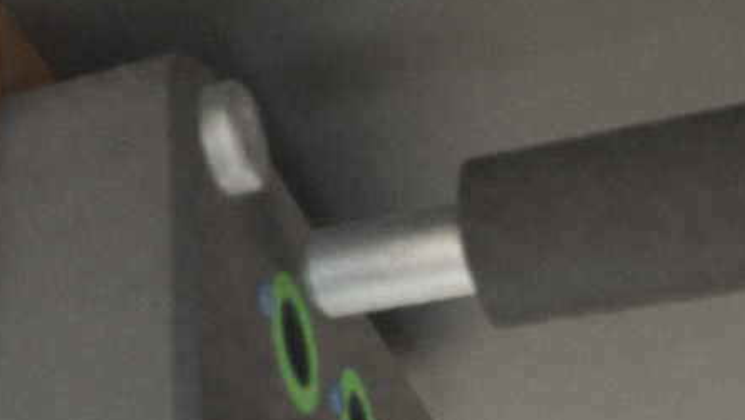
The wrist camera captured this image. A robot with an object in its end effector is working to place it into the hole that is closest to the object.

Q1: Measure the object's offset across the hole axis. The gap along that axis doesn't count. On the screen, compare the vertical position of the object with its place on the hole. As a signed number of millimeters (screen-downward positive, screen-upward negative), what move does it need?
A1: +3.8 mm
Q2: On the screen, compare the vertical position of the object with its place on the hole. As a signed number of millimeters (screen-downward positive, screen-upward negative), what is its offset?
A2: -3.8 mm
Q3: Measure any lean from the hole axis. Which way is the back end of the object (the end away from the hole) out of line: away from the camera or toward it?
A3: Toward it
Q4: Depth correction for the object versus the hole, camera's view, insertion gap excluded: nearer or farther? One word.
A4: nearer
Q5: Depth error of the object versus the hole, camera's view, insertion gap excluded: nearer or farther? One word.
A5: farther
